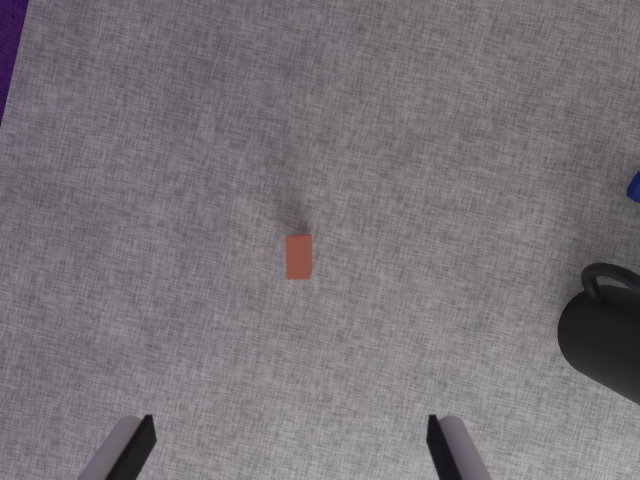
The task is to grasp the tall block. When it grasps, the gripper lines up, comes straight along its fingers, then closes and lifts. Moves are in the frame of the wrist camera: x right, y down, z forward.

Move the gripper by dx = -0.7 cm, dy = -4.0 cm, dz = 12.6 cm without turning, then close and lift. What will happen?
It's held firmly, and lifts cleanly.

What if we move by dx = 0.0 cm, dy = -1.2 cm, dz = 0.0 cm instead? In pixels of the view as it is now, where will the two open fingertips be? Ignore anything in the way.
(155, 388) and (426, 388)

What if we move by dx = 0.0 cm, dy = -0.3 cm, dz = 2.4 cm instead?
(185, 386) and (407, 386)
